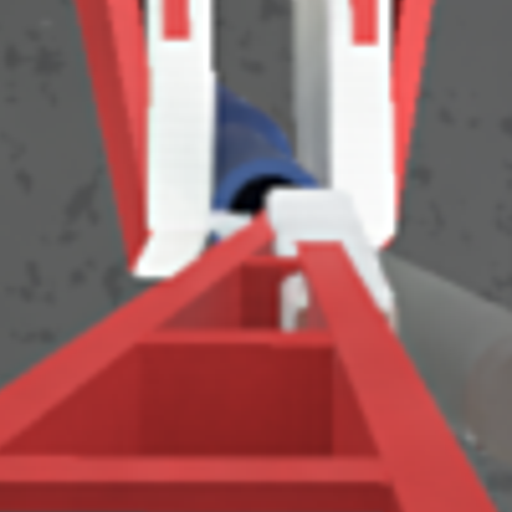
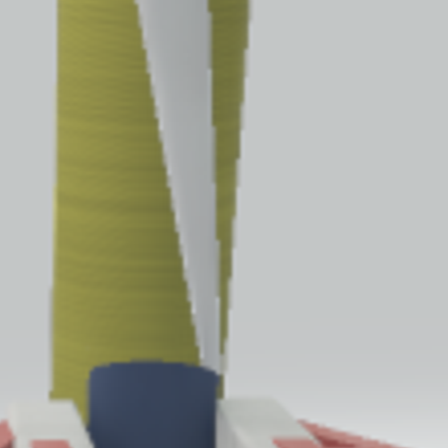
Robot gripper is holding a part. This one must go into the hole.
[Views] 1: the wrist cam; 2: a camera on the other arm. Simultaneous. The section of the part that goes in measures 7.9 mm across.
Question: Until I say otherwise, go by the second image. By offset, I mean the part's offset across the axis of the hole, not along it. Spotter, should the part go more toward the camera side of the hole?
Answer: Yes

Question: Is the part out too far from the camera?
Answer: Yes

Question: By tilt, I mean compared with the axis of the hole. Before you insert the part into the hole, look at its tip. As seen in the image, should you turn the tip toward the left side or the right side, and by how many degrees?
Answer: The left side, 8 degrees

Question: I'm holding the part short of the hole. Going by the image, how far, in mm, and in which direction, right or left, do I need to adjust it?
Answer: 5.2 mm, left

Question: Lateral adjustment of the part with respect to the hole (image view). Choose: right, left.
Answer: Left
